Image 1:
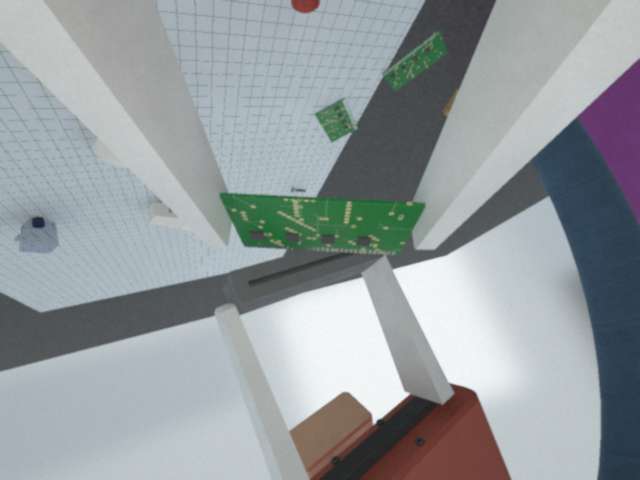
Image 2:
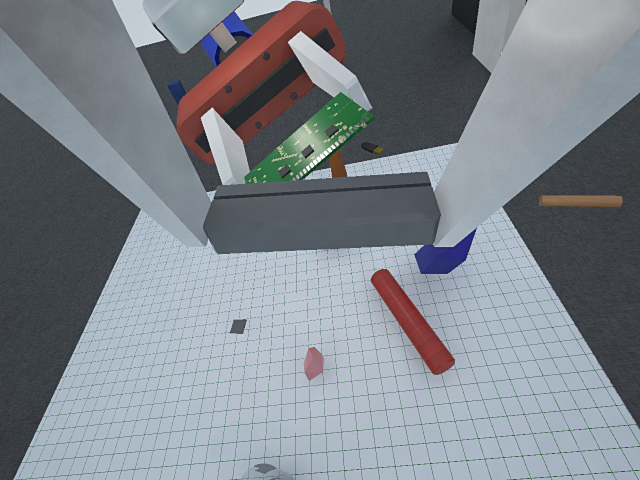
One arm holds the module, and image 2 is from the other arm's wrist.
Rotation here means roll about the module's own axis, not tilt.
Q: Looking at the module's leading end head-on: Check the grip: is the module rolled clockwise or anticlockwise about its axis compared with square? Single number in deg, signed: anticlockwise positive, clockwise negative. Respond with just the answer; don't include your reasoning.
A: 3
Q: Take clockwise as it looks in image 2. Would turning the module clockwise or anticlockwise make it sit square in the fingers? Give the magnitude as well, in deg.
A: clockwise, 3 deg
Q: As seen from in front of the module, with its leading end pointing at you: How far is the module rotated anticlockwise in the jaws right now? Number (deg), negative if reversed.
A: 3
